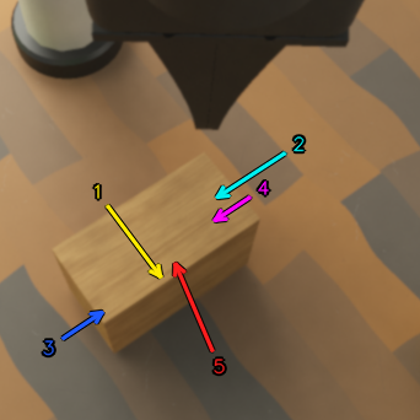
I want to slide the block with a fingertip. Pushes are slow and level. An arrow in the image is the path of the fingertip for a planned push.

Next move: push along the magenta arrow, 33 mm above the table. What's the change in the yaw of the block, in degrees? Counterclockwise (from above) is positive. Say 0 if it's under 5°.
0
